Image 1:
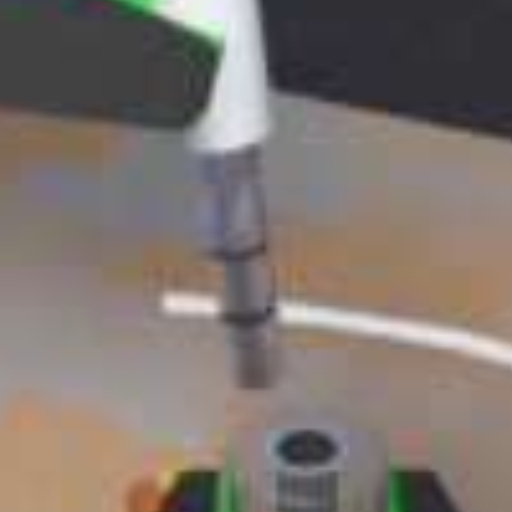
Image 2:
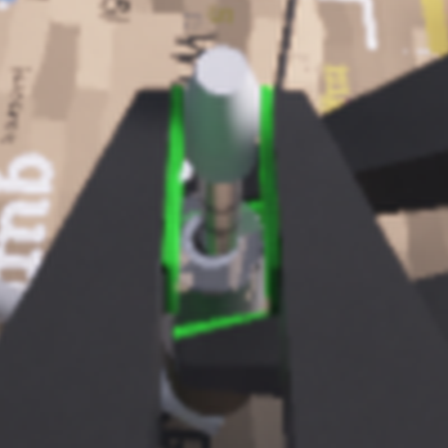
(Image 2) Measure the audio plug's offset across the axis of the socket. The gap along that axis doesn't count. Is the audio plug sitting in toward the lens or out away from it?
in

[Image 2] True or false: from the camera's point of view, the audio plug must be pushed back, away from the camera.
True

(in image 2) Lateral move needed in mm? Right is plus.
-1 mm

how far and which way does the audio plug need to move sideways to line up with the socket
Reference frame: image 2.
1 mm left

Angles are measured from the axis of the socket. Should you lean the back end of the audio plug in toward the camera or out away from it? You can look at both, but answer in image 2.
away

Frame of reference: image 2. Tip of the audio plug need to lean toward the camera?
Yes
